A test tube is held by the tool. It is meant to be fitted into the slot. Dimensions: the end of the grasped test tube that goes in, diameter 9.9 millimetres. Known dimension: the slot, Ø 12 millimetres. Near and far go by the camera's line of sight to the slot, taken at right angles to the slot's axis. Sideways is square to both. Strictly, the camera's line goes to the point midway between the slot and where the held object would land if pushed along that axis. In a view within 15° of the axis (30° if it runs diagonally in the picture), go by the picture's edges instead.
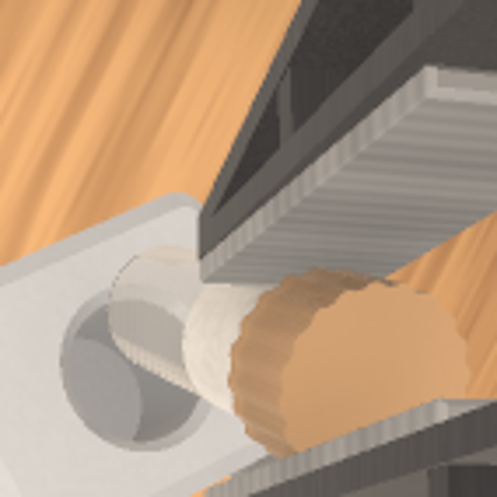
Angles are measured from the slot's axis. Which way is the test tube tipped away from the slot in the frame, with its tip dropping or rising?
rising

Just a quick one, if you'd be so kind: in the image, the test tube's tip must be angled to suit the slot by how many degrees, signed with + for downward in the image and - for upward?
+18°

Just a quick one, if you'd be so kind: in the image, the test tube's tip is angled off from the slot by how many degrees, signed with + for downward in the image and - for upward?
-18°

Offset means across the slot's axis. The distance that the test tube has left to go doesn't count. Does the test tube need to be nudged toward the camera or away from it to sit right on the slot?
Toward it

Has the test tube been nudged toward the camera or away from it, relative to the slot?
Away from it

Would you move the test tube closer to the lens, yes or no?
Yes

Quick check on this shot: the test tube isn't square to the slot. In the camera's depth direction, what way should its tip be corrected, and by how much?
Toward the camera, 12°

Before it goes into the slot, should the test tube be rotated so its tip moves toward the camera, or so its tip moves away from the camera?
It should be rotated so its tip moves toward the camera.

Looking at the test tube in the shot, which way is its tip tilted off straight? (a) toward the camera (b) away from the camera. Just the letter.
b

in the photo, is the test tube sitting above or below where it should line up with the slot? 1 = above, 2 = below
1

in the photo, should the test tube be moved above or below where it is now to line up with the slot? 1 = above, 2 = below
2

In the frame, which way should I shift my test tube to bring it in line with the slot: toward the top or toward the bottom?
bottom
